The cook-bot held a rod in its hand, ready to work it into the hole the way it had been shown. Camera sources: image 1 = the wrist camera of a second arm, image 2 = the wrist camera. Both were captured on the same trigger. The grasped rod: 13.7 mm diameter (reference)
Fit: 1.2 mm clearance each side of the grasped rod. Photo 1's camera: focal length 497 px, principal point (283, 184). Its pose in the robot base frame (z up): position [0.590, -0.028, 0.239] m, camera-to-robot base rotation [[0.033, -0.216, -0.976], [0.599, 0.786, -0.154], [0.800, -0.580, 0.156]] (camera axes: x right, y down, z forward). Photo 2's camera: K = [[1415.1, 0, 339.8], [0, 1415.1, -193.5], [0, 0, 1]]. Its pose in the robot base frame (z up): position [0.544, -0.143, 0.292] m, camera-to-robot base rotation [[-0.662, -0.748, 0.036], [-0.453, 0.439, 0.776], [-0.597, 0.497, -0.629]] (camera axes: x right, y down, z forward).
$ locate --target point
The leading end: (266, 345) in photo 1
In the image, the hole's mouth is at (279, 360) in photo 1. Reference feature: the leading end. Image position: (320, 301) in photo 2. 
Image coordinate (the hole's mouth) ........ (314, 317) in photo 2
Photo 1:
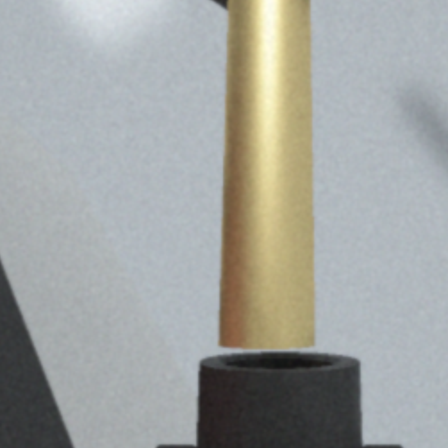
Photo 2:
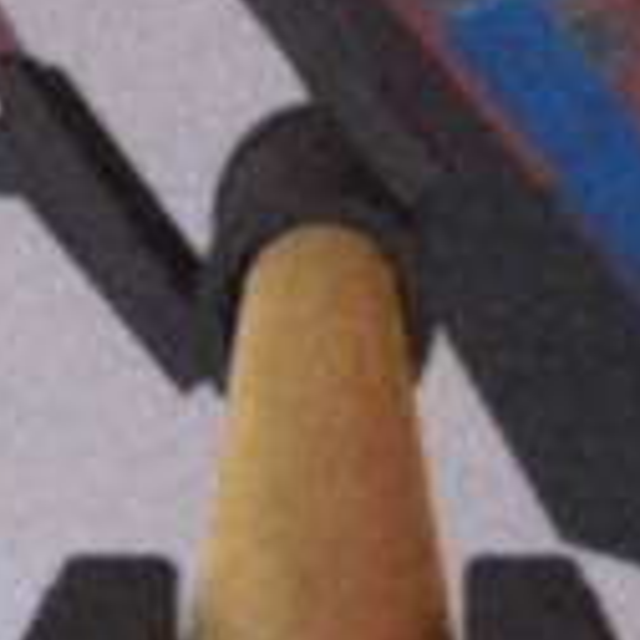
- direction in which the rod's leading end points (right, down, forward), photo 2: [-0.01, 0.04, 1.00]
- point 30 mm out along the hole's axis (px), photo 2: (308, 447)
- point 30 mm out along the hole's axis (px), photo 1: (280, 156)

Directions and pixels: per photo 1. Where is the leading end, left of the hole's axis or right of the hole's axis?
left
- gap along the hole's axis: 2.2 mm
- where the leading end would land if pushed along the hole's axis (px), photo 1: (266, 361)
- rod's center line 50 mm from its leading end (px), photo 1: (269, 25)
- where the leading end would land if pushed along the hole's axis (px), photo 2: (321, 294)
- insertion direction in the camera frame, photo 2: [0.00, 0.05, 1.00]

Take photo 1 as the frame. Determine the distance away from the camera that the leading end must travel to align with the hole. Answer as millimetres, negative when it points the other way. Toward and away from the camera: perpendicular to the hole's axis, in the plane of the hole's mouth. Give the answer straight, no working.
1.2
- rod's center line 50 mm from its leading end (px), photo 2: (319, 578)
